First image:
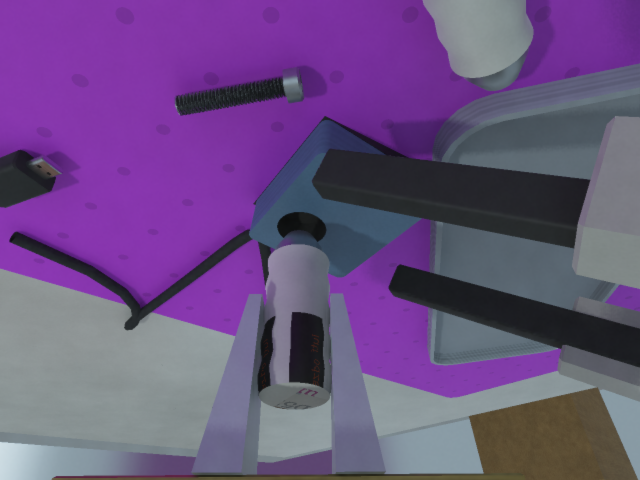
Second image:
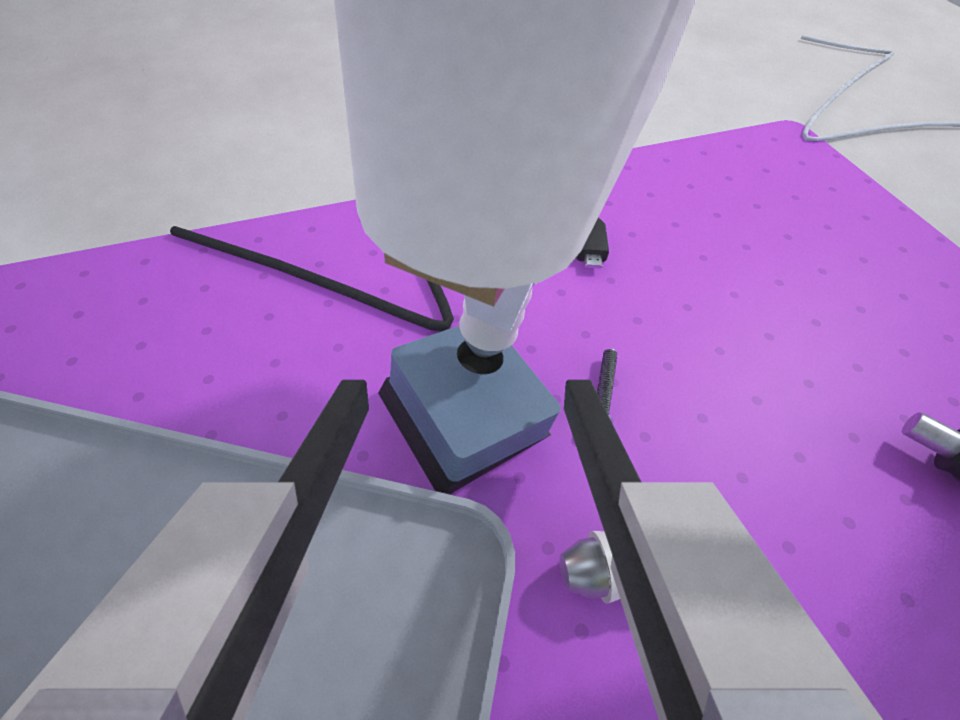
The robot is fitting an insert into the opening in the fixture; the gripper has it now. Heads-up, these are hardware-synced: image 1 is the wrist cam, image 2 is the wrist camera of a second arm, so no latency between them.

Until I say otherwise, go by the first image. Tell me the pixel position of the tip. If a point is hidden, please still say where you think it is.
[299, 239]
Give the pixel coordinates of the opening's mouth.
[301, 229]
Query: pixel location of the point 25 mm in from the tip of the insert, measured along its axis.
[297, 300]
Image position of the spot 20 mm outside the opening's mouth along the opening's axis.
[296, 274]
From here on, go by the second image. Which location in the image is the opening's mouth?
[480, 355]
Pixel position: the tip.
[483, 345]
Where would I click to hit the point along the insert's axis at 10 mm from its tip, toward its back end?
[488, 328]
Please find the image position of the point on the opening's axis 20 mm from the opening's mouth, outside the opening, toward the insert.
[490, 318]
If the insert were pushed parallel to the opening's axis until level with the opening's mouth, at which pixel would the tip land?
[481, 355]
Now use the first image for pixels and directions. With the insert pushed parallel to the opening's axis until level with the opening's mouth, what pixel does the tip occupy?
[300, 228]
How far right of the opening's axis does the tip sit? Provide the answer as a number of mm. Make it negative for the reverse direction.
-0.3
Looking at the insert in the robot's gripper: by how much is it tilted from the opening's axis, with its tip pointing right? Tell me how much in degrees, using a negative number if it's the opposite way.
-4.0
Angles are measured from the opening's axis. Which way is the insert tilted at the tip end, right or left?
Left
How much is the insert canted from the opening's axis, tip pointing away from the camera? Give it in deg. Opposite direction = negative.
1.3
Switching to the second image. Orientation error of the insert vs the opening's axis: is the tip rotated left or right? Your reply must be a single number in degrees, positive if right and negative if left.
0.0
